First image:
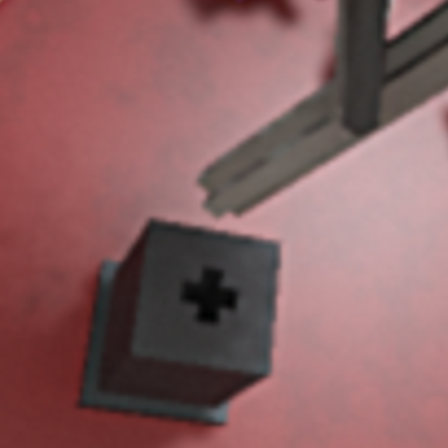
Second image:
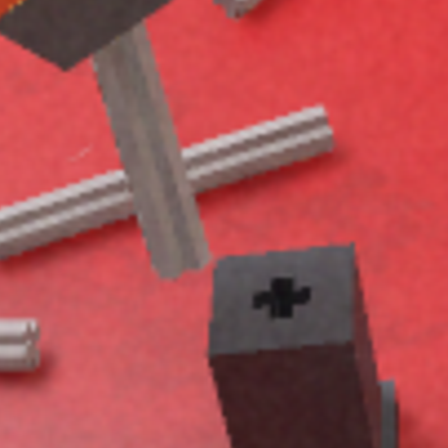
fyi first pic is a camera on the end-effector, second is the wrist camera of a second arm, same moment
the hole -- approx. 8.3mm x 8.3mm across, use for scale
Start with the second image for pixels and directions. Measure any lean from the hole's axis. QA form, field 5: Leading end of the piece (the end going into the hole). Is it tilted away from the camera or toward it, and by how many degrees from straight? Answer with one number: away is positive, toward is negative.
-18.0°
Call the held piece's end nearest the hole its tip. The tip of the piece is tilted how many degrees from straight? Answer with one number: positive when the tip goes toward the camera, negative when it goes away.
+18.0°
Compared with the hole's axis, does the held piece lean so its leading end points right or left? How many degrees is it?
Right, 2.3 deg
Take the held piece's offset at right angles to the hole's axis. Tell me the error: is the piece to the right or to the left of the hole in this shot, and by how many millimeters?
To the left, 12 millimeters
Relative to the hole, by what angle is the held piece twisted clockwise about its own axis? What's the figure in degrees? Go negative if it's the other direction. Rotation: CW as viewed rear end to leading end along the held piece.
+24.2
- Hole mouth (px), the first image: (210, 295)
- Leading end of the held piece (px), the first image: (220, 193)
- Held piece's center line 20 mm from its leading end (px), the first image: (306, 137)
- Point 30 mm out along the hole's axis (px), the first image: (273, 232)
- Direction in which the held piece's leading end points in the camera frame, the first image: [-0.58, 0.41, 0.70]
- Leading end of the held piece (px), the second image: (182, 266)
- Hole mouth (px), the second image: (281, 297)
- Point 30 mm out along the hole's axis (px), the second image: (243, 125)
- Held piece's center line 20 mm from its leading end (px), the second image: (142, 129)
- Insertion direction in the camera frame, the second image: [0.09, 0.68, 0.72]
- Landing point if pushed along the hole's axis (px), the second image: (196, 318)
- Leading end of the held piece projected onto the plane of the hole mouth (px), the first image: (203, 215)
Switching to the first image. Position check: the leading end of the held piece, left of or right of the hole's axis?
Left
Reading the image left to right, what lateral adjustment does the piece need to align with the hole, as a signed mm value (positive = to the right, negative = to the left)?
+1 mm
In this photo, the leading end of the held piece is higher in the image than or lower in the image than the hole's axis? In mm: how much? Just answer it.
Higher, 12 mm
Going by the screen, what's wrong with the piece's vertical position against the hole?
It's high
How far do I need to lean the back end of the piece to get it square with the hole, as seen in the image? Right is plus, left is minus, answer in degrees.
-17.6°
